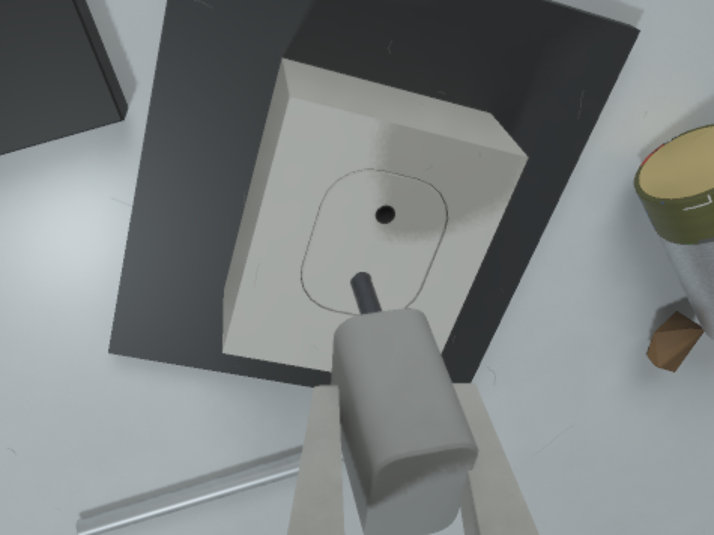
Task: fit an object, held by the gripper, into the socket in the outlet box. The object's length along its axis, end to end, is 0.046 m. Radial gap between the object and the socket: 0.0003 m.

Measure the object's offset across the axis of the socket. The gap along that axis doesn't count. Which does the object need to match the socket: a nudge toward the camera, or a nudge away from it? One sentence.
It needs a nudge away from the camera.

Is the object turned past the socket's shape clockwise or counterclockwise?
counterclockwise

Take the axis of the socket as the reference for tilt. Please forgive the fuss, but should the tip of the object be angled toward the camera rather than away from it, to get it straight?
No

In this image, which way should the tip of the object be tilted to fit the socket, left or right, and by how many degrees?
Right, 2.3 degrees

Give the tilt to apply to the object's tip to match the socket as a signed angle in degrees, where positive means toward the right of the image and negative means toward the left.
+2.3°

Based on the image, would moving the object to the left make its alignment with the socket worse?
Yes

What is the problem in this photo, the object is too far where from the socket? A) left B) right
A

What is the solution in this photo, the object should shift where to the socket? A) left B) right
B
